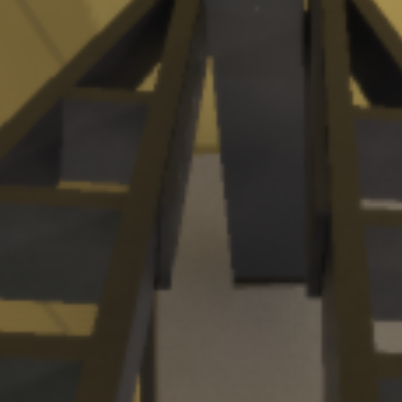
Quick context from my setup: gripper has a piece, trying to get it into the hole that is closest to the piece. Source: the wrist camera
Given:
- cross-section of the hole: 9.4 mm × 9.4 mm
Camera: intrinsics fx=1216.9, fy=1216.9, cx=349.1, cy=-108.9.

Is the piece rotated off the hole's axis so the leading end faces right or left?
Right
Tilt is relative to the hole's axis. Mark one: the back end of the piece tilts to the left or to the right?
left
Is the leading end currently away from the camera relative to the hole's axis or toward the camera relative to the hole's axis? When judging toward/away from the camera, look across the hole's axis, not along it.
Toward
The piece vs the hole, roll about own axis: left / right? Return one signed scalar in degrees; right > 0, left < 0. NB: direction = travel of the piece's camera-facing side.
-6.2
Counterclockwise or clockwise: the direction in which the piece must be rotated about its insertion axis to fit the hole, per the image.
counterclockwise
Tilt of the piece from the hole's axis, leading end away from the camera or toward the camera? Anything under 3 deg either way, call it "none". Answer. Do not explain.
Away
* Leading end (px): (272, 244)
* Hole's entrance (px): (269, 257)
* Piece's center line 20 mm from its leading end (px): (265, 139)
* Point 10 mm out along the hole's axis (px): (274, 197)
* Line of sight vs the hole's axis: 42.7 deg
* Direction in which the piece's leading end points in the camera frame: [-0.01, 0.76, 0.65]
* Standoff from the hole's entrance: 3.6 mm
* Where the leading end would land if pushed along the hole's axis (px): (270, 265)
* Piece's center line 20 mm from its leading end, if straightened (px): (282, 116)
